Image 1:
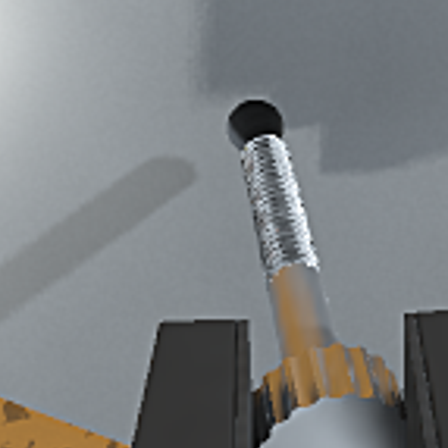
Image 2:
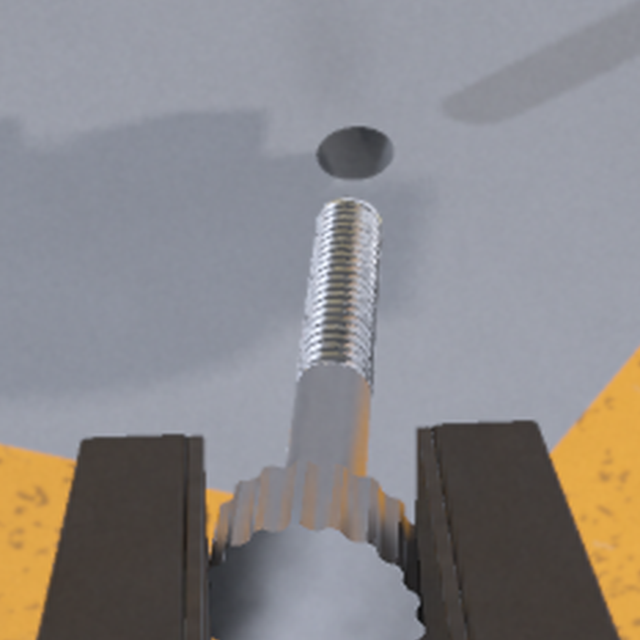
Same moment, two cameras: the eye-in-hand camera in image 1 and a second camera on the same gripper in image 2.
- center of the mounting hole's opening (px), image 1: [255, 127]
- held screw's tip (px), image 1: [264, 154]
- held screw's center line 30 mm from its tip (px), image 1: [314, 368]
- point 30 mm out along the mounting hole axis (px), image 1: [253, 257]
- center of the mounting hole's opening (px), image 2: [355, 153]
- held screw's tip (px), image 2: [350, 223]
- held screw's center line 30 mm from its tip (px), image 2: [322, 501]
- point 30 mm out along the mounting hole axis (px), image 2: [390, 473]
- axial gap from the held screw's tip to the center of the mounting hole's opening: 7.6 mm
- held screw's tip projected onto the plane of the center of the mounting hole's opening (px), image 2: [343, 154]
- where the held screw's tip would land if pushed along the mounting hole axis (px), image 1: [264, 126]
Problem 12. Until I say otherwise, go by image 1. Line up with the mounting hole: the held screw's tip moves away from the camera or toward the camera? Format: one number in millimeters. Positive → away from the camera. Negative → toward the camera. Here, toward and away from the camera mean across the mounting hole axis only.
+0.1
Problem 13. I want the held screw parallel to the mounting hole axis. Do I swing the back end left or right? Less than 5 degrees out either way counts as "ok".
left
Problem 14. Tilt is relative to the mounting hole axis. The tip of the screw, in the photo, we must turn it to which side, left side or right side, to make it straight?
right
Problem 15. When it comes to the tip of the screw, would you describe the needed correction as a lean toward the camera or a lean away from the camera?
Away
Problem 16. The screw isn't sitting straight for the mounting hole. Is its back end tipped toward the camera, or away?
Away
